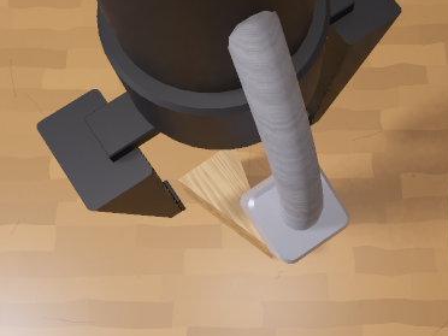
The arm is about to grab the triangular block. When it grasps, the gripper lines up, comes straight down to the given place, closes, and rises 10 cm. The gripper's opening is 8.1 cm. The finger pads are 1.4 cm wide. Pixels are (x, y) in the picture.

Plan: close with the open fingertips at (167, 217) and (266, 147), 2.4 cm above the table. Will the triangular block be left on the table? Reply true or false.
false
